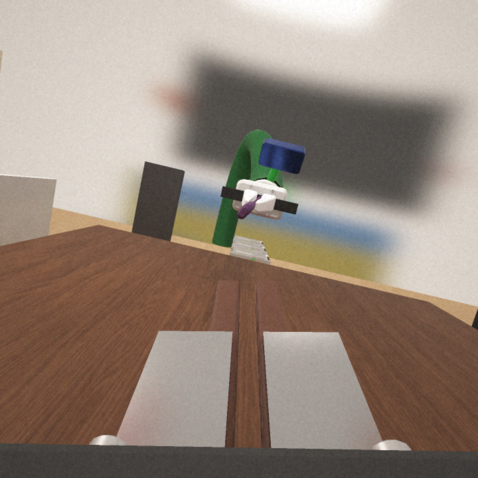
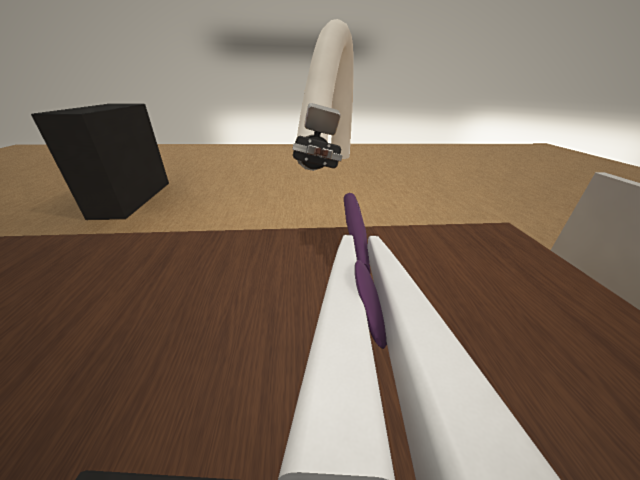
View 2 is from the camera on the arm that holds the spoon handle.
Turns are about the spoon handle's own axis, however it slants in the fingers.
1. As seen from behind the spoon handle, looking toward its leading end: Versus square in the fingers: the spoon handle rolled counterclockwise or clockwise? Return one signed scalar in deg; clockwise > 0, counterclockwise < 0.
-27

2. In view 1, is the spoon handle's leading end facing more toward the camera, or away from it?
toward

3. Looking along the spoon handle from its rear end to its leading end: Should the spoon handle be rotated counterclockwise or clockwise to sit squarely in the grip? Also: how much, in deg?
clockwise, 27 degrees

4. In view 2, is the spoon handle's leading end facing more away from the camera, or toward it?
away
